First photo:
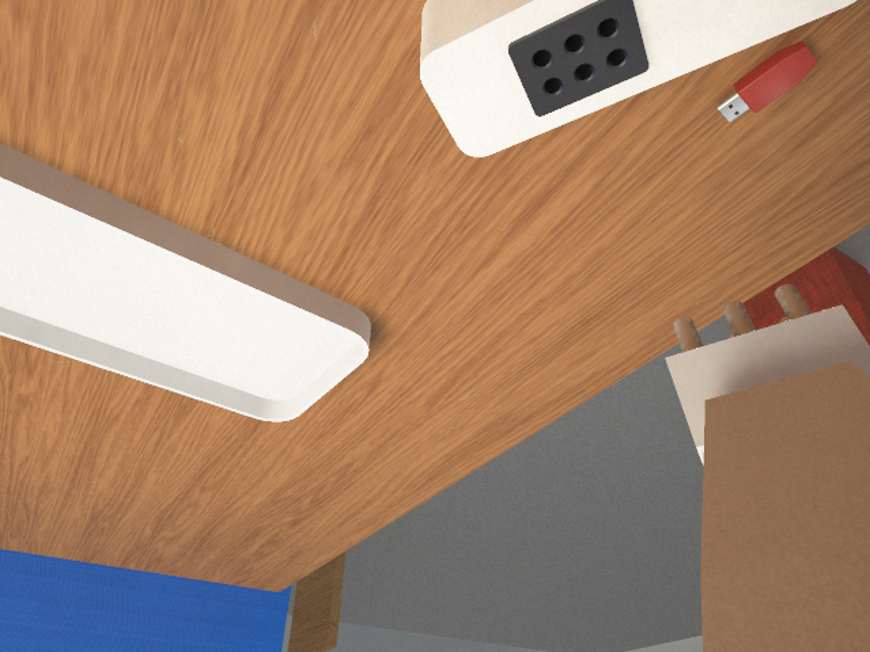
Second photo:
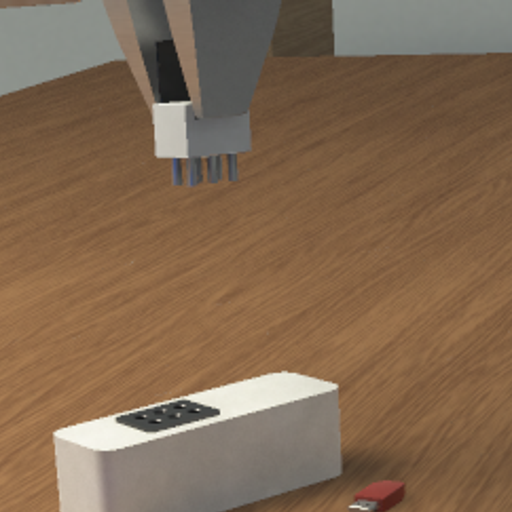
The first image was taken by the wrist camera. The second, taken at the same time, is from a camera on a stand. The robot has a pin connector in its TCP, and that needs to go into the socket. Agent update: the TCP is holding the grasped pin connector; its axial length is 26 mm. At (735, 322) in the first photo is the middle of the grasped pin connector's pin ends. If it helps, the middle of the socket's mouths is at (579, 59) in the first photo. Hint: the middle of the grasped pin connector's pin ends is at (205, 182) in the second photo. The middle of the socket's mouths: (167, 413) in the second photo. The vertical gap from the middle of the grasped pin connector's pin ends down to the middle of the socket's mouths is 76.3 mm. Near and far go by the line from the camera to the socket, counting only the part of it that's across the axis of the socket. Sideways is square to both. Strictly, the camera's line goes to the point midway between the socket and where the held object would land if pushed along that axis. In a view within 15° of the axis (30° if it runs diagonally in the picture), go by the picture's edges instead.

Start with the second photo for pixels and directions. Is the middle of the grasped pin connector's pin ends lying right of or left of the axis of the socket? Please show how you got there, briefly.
Leading end at (205, 182), socket at (167, 413)
Gap along the axis ≈ 76.3 mm
Pushed straight in, it lands at (220, 412)
Its miss has a component of 52.8 px right
Scale that way ≈ 3.03 px/mm
Offset = 52.8 / 3.03 = 17.4 mm
Answer: right

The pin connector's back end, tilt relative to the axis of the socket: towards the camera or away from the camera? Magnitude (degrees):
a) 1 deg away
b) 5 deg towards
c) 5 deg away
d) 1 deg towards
c

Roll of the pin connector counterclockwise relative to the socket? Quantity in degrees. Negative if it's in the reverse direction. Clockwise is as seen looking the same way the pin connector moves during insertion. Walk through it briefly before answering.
Across its leading end, its midline runs from (182, 185) to (228, 180)
Matched to the socket, that would run from (182, 185) to (228, 180)
So it's rolled about 0°
Answer: 0
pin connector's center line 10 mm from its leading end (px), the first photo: (757, 368)
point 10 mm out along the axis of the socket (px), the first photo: (585, 81)
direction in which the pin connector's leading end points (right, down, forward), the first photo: [-0.01, -0.73, 0.68]
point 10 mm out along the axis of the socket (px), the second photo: (165, 384)
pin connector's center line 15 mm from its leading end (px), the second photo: (202, 135)
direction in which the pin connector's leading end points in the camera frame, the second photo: [0.06, 0.97, 0.24]
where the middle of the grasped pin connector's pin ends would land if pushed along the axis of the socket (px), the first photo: (643, 80)
